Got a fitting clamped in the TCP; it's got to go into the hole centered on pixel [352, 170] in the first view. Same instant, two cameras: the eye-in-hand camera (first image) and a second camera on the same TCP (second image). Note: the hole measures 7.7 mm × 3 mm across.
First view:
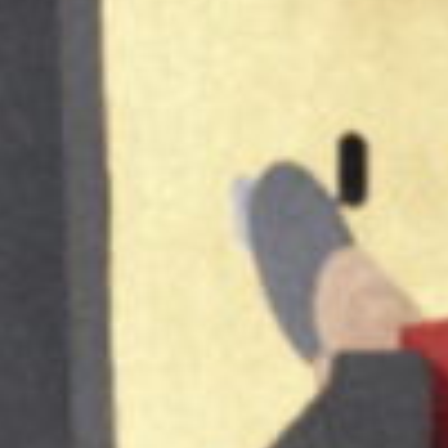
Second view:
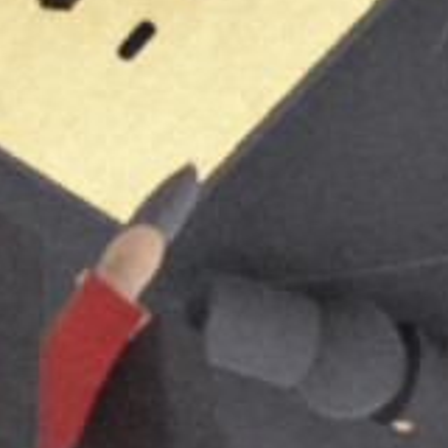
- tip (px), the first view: [243, 209]
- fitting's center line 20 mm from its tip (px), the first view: [313, 273]
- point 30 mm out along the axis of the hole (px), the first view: [337, 246]
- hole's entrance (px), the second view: [136, 40]
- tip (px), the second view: [181, 179]
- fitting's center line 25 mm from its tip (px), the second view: [140, 244]
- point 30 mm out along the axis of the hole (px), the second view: [145, 148]
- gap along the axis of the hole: 0.0267 m
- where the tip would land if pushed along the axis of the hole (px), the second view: [169, 81]
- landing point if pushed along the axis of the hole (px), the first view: [267, 145]
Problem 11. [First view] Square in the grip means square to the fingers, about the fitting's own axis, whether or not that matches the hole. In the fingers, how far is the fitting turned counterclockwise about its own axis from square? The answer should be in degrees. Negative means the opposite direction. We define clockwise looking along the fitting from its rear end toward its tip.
4
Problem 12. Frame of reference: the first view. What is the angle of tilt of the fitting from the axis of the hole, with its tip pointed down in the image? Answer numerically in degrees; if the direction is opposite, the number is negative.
-2
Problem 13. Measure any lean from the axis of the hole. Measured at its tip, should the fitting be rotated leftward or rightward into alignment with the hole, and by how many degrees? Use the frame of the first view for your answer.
Rightward, 21°
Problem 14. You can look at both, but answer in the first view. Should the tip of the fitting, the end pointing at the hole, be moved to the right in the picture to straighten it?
Yes
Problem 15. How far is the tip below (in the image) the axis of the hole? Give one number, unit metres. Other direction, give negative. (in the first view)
-0.0026
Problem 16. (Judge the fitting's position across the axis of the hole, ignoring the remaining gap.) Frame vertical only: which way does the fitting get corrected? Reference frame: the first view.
Toward the bottom
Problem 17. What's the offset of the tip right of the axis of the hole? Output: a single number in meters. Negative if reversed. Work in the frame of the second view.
0.0043
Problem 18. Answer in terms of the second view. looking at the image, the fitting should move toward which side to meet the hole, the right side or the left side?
the left side
